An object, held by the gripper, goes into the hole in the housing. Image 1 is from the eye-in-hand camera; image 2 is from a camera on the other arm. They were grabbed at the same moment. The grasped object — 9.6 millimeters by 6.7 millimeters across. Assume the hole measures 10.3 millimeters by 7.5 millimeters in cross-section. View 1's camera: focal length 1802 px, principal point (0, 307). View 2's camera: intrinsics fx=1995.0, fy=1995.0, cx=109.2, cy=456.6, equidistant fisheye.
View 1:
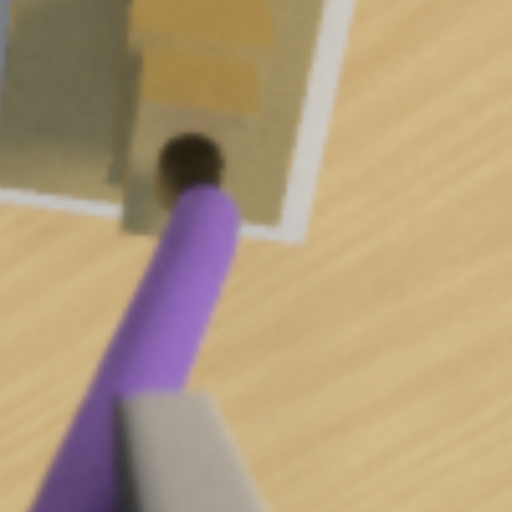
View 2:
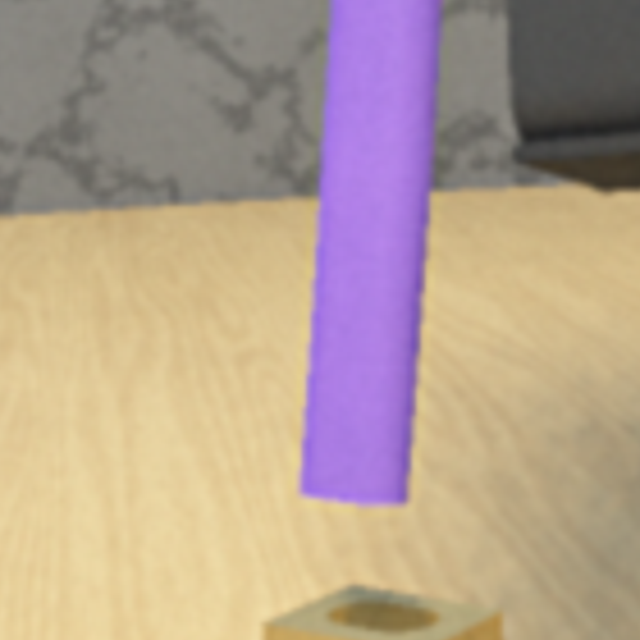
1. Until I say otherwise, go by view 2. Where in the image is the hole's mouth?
(383, 616)
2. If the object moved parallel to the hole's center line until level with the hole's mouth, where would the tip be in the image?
(356, 620)
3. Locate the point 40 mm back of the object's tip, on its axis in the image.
(385, 24)
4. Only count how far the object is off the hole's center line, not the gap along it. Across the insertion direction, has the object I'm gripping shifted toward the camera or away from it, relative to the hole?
It has shifted toward the camera.
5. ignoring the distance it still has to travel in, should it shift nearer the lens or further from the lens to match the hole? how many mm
further from the lens, 0.9 mm
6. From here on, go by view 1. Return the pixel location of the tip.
(206, 228)
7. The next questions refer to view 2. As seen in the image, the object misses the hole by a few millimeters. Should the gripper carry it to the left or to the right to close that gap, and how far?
To the right, 2.3 mm
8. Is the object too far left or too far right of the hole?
left
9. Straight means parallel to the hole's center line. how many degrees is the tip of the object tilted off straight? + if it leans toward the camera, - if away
+8°
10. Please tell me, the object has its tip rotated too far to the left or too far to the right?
Too far to the left.
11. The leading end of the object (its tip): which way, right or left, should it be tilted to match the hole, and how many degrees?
Right, 6°
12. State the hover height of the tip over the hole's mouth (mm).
10.8 mm
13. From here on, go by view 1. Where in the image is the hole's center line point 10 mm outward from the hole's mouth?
(188, 211)
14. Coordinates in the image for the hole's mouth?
(188, 175)
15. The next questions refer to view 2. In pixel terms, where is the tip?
(353, 498)
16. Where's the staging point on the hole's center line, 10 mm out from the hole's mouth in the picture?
(380, 504)
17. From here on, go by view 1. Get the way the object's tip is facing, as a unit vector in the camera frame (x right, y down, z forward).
[0.26, -0.41, 0.88]
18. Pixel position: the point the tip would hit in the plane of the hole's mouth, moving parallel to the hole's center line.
(205, 189)
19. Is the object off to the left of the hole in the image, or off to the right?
It's off to the right.
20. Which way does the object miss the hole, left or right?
right
